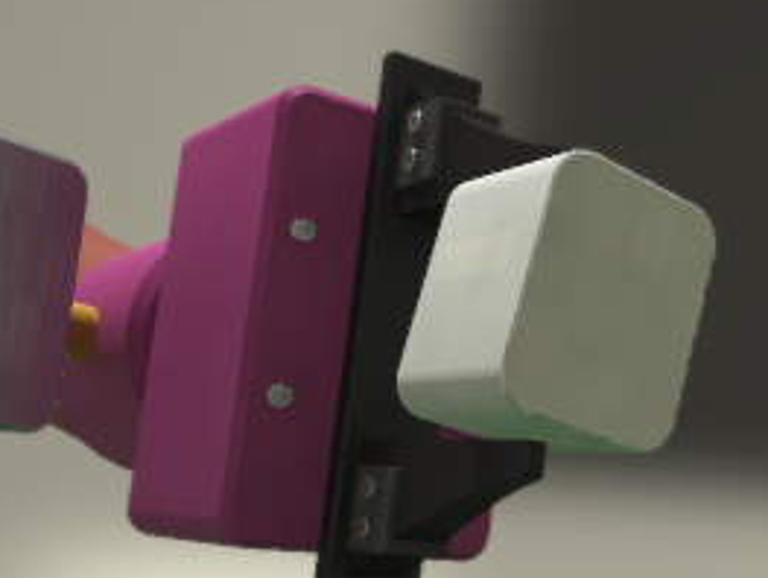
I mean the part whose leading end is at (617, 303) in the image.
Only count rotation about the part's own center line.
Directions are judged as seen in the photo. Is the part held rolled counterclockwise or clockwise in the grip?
clockwise
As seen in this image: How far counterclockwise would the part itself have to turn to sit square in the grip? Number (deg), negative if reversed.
9
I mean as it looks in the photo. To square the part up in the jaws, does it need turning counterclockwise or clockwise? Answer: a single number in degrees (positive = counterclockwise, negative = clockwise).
9
